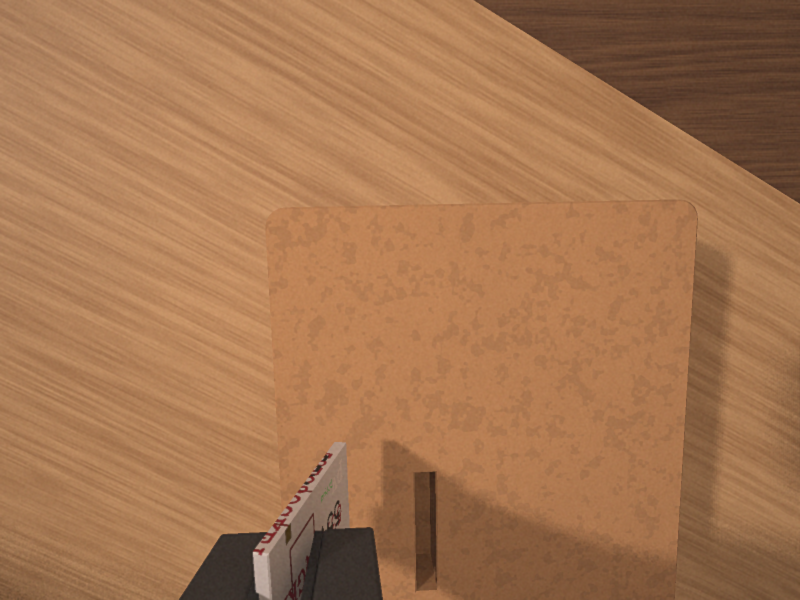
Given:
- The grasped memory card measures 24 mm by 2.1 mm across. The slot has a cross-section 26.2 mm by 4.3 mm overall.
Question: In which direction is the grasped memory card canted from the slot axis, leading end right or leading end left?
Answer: right
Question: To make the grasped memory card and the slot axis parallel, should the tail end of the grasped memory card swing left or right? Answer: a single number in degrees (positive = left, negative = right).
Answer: -14
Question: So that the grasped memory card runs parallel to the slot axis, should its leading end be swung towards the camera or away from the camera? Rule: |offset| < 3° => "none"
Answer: none
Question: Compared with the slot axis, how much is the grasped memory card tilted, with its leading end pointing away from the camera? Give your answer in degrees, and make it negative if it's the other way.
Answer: -1
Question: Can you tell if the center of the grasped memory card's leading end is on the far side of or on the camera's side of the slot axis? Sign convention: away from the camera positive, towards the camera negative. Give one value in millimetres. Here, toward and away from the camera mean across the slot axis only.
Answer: -13.0
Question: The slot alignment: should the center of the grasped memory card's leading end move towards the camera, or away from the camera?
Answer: away
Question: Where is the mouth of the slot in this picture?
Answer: (425, 533)
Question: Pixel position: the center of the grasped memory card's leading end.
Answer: (343, 503)
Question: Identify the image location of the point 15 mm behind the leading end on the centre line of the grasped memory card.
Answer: (314, 555)
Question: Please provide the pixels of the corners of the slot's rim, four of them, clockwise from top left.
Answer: (414, 473), (435, 472), (437, 590), (416, 591)
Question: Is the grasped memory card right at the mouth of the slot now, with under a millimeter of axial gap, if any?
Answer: no
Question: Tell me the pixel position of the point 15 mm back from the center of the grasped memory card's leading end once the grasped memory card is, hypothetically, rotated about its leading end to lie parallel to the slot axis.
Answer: (338, 554)
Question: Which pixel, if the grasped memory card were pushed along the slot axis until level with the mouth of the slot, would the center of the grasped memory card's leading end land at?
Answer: (346, 478)
